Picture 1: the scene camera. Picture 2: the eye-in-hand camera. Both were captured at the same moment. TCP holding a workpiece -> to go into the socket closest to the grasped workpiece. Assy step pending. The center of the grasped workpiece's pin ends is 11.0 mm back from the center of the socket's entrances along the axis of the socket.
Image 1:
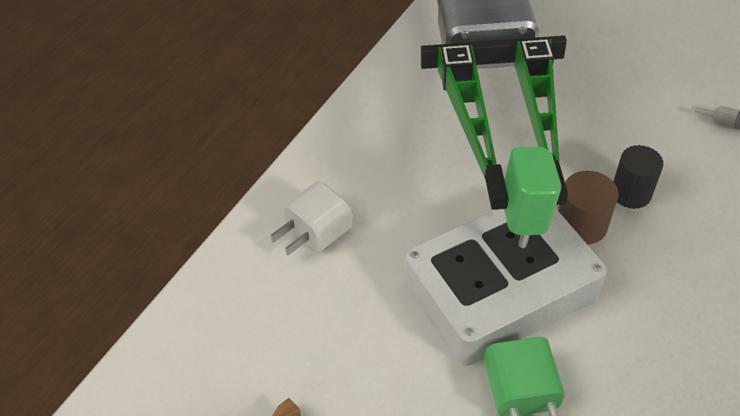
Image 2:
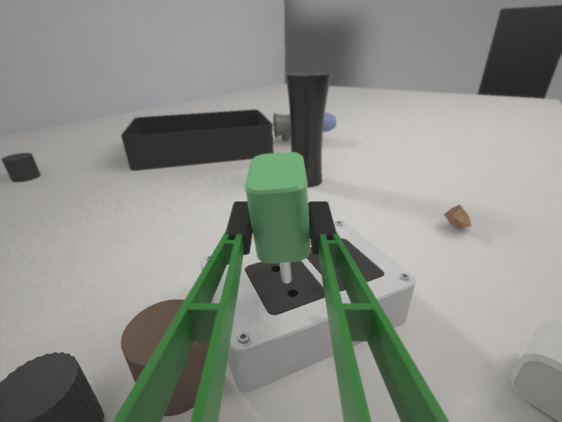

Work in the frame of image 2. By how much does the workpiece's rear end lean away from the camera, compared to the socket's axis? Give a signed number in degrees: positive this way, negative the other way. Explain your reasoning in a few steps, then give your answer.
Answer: If it were straight, the workpiece would be seen about 51° from end-on
It's seen about 48° from end-on
Its rear end leans 51 - 48 = 3° toward the camera, so its tip points away from the camera
Final answer: -3
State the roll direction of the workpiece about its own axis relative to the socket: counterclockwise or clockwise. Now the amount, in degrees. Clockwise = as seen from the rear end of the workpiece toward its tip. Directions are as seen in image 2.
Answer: Clockwise, 25°
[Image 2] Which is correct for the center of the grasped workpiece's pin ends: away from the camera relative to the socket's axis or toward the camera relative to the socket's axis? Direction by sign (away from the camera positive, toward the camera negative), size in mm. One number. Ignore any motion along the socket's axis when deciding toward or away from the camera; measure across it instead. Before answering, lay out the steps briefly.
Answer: Image 2: tip at (286, 265), socket at (283, 280)
Image 1: tip at (519, 231), socket at (520, 247)
Let g be the gap along the axis, d the offset away from image 2's camera, and s the offset to the right in image 2
s ≈ 1.3 mm
In image 2 it looks 6.6 mm out along the axis: 0.75 g + 0.66 d = 6.6
In image 1 it looks 8.1 mm out along the axis: 0.6 g - 0.76 d - 0.26 s = 8.1
Solving: g = 11.0 mm, d = -2.5 mm
Final answer: -2.5
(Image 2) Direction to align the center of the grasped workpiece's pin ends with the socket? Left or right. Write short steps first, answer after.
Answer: Tip at (286, 265), socket at (283, 280)
Gap along the axis ≈ 11.0 mm
Pushed straight in, it lands at (286, 283)
Its miss has a component of 2.8 px right
Scale that way ≈ 2.11 px/mm
Offset = 2.8 / 2.11 = 1.3 mm
Final answer: Left
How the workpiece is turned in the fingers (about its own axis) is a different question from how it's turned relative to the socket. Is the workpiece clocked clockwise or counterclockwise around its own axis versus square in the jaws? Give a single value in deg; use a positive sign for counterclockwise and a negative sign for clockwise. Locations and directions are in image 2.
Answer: 0
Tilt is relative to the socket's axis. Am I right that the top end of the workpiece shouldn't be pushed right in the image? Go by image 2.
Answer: No
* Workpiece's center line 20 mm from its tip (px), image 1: (525, 206)
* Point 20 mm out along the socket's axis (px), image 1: (524, 224)
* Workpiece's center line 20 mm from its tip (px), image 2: (282, 229)
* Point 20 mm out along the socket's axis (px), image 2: (283, 245)
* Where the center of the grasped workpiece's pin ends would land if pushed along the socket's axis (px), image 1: (516, 244)
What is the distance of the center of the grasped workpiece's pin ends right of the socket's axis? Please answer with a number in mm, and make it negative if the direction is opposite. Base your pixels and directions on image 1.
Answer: -2.0
